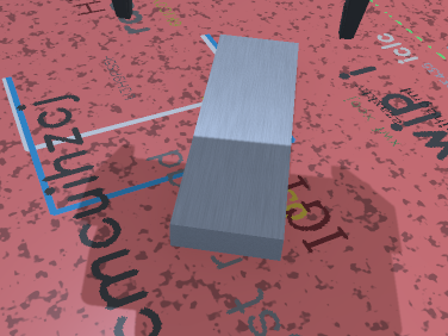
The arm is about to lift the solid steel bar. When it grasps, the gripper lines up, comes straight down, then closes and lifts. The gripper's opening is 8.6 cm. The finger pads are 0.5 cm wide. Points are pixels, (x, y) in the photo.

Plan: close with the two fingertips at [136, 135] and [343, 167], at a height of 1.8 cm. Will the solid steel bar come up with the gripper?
No
